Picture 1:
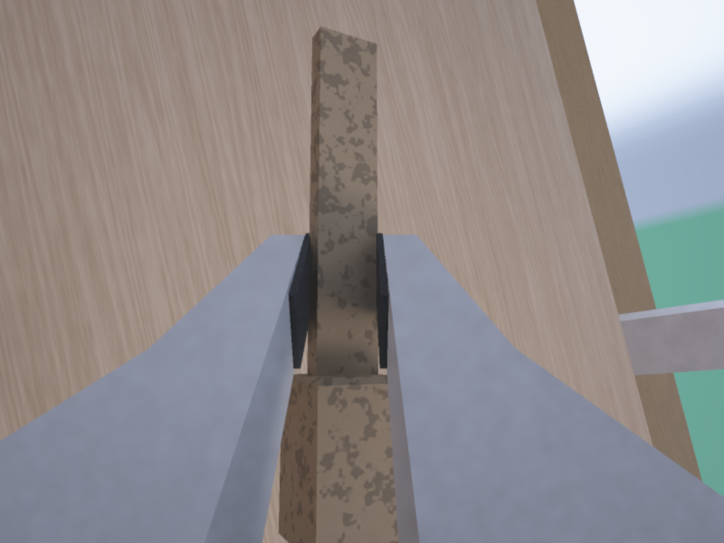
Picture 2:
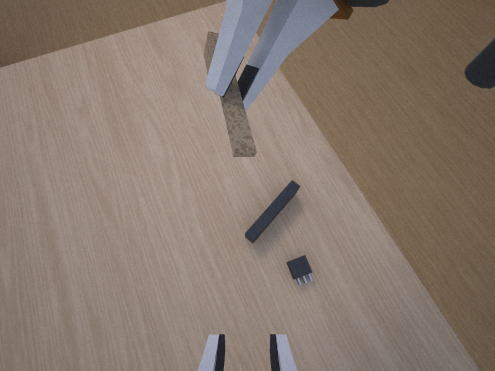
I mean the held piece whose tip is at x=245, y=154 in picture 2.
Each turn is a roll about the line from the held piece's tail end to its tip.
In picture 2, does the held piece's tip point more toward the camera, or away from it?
toward

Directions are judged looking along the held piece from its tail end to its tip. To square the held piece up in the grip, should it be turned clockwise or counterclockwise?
counterclockwise
